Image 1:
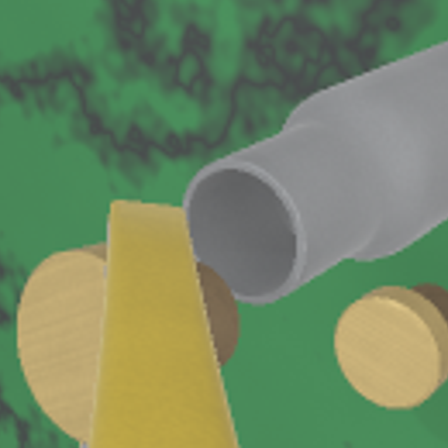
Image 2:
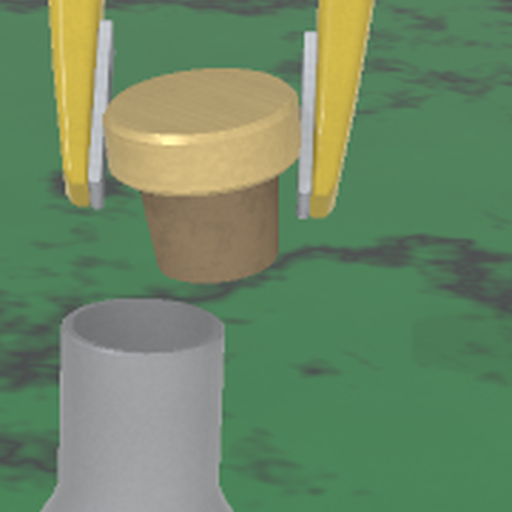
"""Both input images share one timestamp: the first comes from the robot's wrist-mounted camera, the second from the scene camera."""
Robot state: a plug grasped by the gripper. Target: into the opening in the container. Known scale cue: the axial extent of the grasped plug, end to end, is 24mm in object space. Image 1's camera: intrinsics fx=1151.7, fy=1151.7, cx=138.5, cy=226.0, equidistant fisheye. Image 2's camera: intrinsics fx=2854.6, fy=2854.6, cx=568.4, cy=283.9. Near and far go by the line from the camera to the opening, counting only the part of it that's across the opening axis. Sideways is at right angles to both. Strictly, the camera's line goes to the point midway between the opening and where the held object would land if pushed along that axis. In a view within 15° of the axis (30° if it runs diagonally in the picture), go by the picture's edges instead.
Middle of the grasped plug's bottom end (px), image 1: [194, 316]
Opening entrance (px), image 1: [240, 233]
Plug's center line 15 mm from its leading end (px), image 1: [126, 337]
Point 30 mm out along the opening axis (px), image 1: [111, 301]
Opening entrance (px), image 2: [143, 325]
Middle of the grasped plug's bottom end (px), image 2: [218, 257]
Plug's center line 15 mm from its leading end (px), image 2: [206, 162]
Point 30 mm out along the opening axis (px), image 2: [149, 127]
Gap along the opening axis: 10.4 mm
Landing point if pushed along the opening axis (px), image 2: [215, 325]
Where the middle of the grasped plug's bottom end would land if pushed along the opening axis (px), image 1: [234, 293]
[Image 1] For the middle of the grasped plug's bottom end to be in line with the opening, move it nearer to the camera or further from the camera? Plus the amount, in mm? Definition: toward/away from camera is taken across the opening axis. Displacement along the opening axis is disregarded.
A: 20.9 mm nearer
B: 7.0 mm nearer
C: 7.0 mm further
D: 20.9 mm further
B
